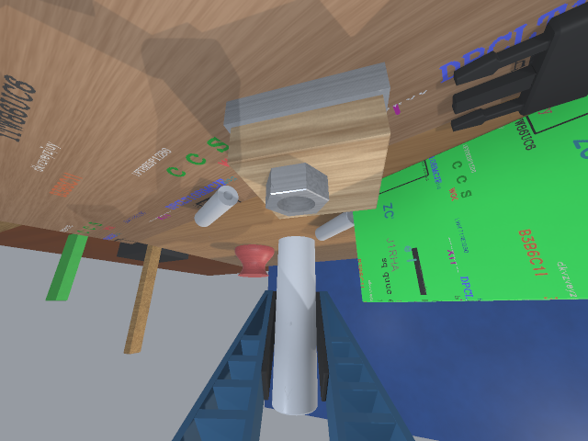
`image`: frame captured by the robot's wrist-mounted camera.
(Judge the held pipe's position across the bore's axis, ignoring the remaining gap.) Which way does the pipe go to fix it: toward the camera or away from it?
Toward the camera, 7.4 mm.
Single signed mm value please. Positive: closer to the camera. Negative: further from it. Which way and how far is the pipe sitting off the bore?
-7.4
